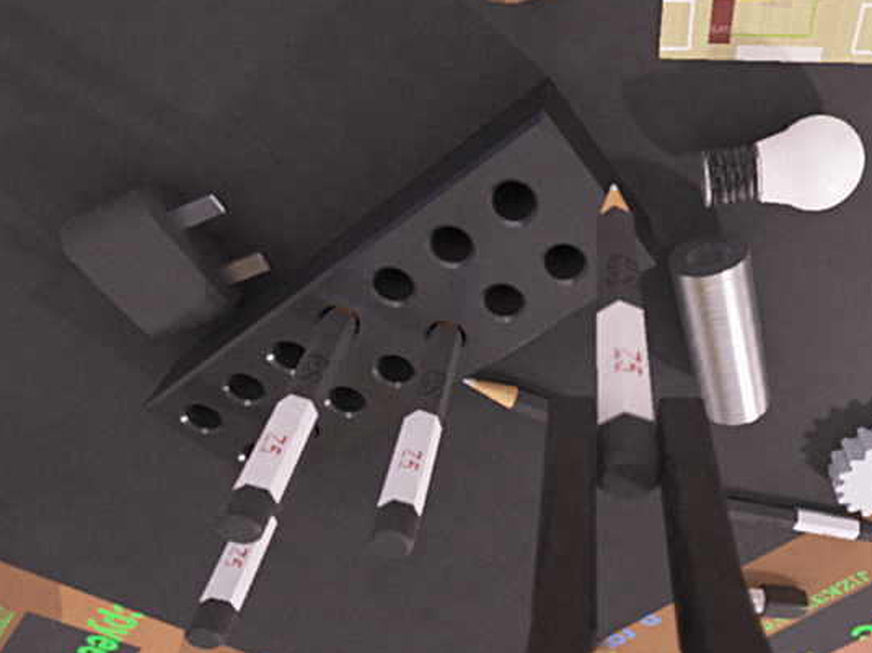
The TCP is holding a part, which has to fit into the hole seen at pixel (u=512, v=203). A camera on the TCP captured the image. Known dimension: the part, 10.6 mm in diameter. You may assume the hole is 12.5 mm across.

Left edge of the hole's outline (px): (490, 201)
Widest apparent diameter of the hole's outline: 44 px
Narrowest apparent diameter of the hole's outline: 40 px
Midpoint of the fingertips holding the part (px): (625, 419)
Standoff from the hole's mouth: 0.006 m
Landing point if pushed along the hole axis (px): (613, 177)

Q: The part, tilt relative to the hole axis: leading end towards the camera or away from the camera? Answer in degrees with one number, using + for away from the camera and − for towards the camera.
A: 0

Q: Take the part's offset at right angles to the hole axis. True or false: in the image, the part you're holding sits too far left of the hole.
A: False

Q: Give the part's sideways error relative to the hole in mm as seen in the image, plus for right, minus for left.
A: +28 mm

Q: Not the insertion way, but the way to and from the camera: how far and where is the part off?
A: 11 mm too close to the camera

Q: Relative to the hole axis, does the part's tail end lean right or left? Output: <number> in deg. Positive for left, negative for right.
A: 0
